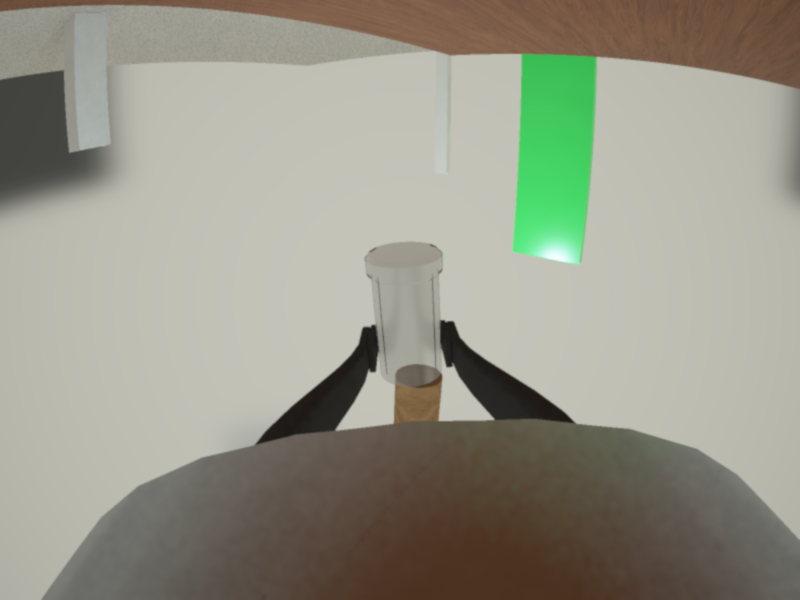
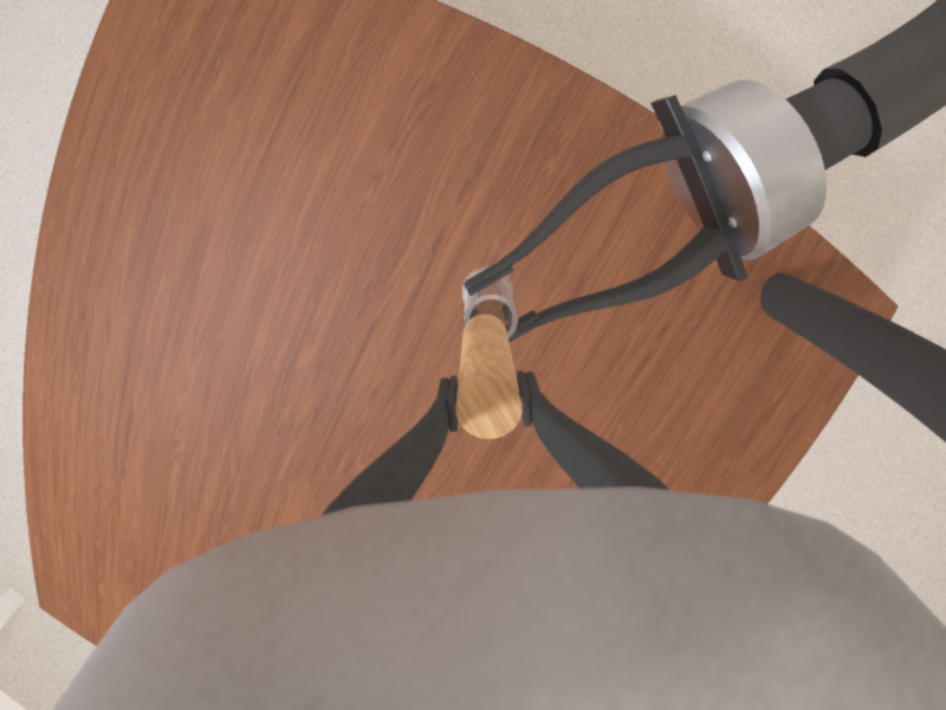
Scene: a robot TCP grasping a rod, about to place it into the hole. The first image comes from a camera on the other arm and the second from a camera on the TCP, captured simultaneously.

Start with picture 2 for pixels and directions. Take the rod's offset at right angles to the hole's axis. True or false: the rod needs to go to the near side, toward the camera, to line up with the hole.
True

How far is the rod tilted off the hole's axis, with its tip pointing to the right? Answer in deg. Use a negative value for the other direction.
0.1

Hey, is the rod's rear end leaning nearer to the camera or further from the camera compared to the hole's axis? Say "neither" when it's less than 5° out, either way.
Nearer

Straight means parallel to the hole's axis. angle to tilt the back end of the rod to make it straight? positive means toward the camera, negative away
-6.4°
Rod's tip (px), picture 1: (419, 375)
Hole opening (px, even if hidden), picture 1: (411, 369)
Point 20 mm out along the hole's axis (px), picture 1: (414, 412)
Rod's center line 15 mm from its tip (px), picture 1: (416, 407)
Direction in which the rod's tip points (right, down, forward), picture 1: [0.04, -0.94, -0.35]
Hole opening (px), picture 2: (491, 320)
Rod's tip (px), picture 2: (484, 335)
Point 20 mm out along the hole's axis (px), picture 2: (493, 336)
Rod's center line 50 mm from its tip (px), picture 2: (487, 374)
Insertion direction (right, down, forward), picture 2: [-0.01, -0.39, 0.92]
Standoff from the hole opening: 6.0 mm
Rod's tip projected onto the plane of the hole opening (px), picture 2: (484, 330)
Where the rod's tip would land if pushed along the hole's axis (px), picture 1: (418, 362)

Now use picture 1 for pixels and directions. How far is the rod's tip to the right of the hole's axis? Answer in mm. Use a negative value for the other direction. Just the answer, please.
2.8
